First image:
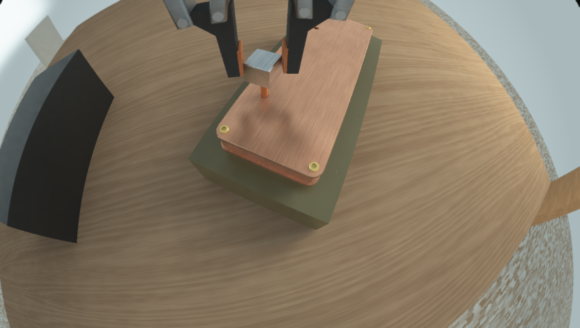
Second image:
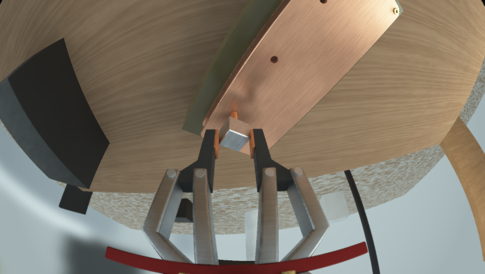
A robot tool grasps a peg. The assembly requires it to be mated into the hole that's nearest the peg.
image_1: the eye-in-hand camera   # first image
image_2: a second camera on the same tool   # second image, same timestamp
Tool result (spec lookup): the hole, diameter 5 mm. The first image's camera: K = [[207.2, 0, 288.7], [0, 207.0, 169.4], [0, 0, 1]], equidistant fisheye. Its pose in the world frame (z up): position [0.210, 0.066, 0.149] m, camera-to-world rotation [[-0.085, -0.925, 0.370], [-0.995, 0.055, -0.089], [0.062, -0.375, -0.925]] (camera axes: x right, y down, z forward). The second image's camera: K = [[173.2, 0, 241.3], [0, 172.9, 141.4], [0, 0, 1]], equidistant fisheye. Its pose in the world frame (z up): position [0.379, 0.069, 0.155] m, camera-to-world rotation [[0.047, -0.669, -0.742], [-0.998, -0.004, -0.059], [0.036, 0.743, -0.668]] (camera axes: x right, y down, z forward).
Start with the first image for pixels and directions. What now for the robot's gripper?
It's lined up and straight, so slide it straight in.
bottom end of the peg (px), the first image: (264, 95)
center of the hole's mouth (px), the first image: (264, 95)
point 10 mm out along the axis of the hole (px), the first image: (263, 83)
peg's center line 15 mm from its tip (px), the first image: (263, 77)
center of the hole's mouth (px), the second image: (234, 113)
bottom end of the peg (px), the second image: (234, 113)
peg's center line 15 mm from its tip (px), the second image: (234, 127)
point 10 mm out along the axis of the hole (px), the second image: (234, 121)
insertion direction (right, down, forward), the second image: [-0.04, -0.74, 0.67]
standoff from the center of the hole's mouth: 0 mm
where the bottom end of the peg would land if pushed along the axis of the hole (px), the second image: (234, 113)
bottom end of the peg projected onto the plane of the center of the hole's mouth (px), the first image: (264, 95)
